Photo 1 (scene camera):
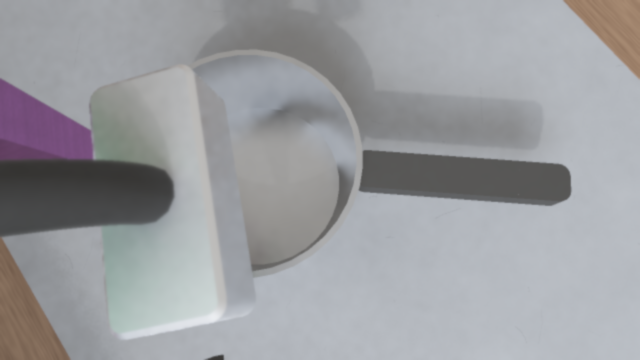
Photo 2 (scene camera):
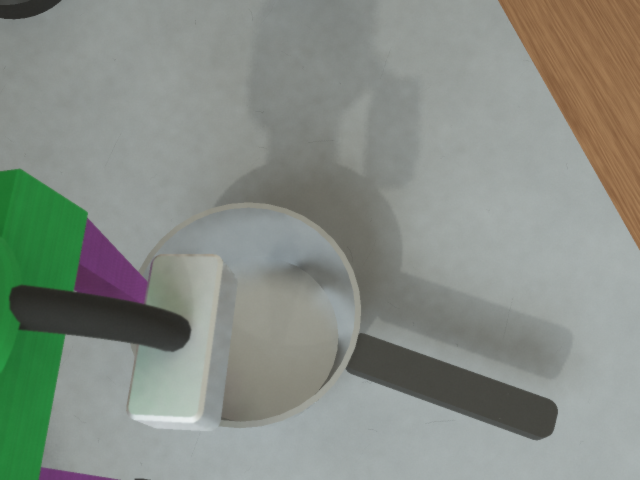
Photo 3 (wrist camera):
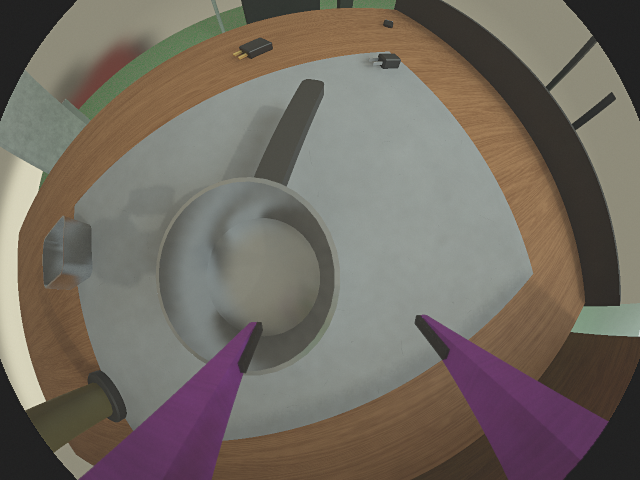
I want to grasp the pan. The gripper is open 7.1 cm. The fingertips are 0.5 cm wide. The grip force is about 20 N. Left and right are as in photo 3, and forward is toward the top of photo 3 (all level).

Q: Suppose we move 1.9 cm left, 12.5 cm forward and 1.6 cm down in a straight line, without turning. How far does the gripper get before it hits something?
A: All the way
